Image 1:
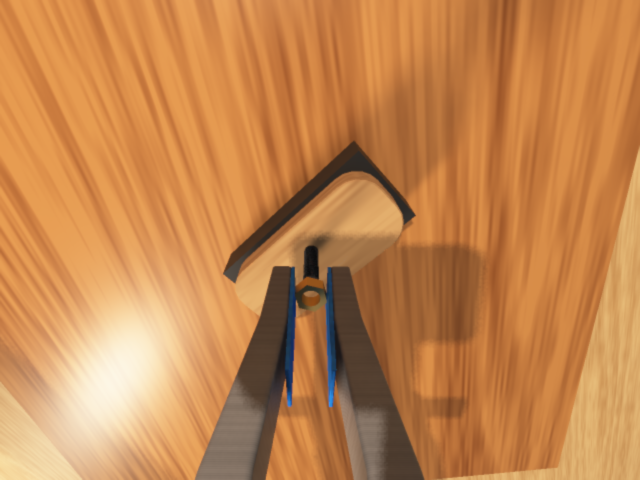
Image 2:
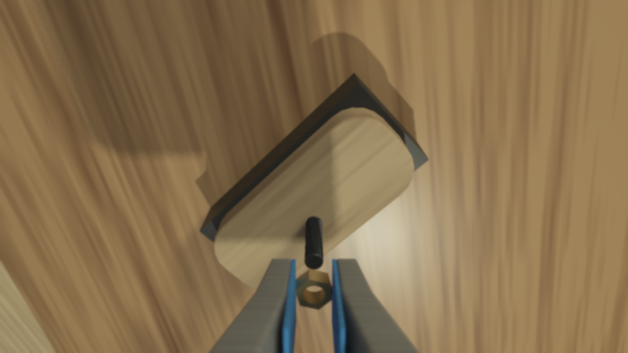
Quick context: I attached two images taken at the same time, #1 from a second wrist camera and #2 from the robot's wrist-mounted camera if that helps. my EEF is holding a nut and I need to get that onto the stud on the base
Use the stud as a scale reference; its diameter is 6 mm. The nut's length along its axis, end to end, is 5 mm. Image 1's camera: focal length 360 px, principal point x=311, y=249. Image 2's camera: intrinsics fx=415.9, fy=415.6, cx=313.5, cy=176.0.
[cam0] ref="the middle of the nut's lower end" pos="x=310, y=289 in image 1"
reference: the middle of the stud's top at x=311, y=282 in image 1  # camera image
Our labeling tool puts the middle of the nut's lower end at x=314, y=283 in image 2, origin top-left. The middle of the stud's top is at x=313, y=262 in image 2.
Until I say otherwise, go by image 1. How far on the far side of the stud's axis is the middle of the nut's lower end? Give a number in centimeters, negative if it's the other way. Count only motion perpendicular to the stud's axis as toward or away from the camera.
-0.19
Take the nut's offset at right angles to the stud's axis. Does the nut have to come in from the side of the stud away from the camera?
No
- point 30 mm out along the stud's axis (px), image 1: x=310, y=340
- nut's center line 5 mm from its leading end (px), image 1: x=310, y=298
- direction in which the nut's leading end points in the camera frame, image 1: [0.00, -0.48, 0.88]
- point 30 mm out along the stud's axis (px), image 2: x=313, y=337
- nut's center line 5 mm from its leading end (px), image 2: x=314, y=294
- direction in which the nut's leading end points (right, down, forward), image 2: [0.00, -0.41, 0.91]
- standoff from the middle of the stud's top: 0.74 cm
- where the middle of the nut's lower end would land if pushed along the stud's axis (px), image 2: x=314, y=267
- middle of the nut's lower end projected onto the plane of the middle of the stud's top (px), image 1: x=311, y=277
